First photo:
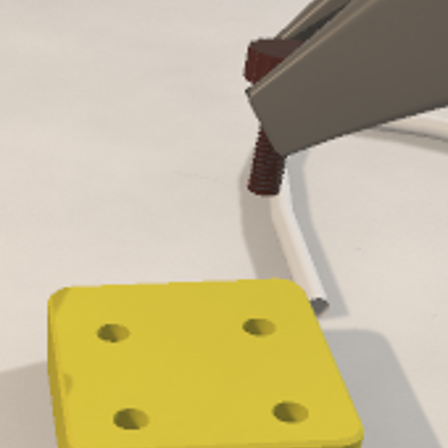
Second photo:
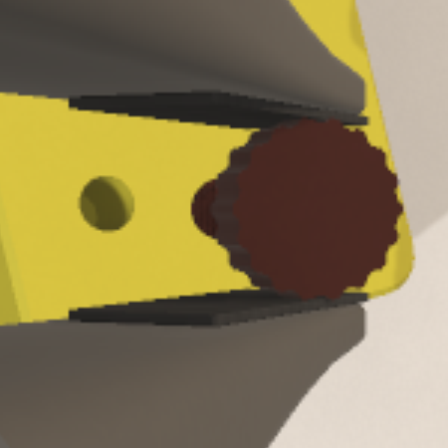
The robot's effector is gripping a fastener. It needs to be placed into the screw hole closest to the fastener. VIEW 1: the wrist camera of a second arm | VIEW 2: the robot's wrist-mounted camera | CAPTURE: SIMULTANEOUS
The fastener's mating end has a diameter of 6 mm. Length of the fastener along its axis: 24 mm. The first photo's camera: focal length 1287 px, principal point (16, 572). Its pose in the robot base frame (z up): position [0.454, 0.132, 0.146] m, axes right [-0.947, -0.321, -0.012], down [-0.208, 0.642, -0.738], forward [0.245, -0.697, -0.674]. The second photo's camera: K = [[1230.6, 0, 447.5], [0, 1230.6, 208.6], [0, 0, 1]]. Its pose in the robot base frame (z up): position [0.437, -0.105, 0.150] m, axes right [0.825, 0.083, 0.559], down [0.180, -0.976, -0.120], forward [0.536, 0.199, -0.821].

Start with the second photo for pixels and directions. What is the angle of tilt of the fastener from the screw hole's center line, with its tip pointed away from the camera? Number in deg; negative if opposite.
+7

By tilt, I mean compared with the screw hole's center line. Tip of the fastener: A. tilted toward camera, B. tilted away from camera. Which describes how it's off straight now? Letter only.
B

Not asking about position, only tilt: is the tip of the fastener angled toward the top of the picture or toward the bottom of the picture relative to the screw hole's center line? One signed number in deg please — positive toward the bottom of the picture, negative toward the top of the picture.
-5

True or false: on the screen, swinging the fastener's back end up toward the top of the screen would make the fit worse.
False

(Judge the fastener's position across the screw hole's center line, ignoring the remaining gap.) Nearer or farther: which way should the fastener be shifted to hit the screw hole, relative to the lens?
Nearer

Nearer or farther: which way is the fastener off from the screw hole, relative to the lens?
Farther

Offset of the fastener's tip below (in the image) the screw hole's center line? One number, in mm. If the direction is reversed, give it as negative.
+4.2

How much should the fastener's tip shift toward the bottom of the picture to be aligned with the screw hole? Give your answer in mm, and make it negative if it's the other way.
-4.2
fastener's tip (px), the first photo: (263, 190)
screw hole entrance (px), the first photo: (259, 327)
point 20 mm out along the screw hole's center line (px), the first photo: (272, 229)
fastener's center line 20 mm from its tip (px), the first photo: (287, 73)
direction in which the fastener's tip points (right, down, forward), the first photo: [-0.09, 0.80, 0.59]
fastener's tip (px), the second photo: (219, 209)
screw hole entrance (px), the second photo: (107, 203)
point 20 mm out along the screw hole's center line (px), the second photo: (175, 178)
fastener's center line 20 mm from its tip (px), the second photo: (301, 209)
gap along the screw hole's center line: 25.3 mm
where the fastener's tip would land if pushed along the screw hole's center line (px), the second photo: (128, 236)
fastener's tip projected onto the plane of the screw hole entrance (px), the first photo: (247, 316)

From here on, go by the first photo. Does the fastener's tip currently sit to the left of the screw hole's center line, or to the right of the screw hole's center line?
left

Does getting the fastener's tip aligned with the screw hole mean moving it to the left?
no

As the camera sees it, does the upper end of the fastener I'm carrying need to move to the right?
No
